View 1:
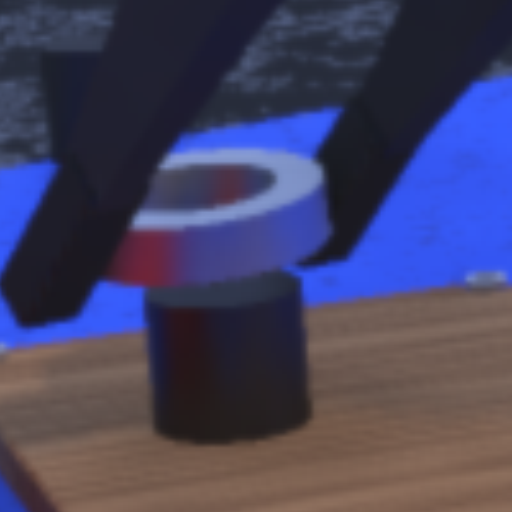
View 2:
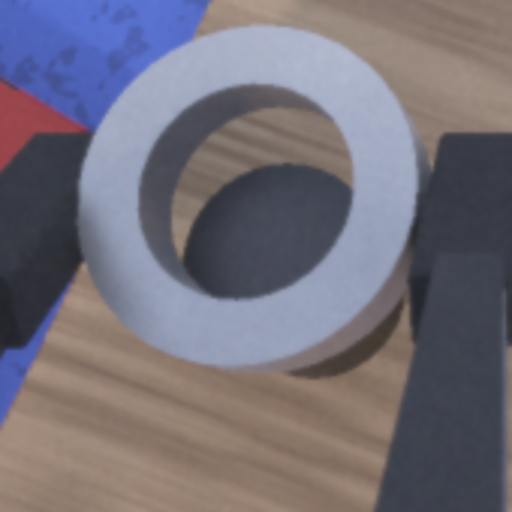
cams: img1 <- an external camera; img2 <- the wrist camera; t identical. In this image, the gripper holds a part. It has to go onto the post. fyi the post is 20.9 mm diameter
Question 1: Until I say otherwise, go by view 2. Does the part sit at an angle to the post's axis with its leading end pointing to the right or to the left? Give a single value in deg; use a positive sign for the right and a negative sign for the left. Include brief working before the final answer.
Leading end at (272, 207)
10 mm back along its center line: (238, 184)
If it were straight, that would be at (245, 181)
The difference has a component of 7.1 px to the left
At about 10.42 px/mm, that's 7.1 / 10.42 = 0.7 mm
Its rear end leans asin(0.7 / 10) = 4° that way, so its leading end points to the right
Final answer: 4

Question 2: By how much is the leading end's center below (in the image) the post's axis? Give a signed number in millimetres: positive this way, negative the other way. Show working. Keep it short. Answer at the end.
Leading end at (272, 207), post at (280, 258)
Gap along the axis ≈ 4.8 mm
Pushed straight on, it lands at (284, 218)
Its miss has a component of 39.5 px toward the top of the picture
Scale that way ≈ 9.26 px/mm
Offset = 39.5 / 9.26 = 4.3 mm
Final answer: -4.3
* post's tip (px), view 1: (222, 286)
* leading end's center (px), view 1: (201, 246)
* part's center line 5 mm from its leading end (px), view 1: (197, 209)
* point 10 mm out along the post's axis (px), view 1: (216, 212)
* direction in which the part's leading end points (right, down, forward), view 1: [0.07, 0.95, 0.30]
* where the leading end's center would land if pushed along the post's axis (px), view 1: (204, 281)

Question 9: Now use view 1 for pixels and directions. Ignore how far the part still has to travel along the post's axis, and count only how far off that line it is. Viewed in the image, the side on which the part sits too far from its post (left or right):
Left
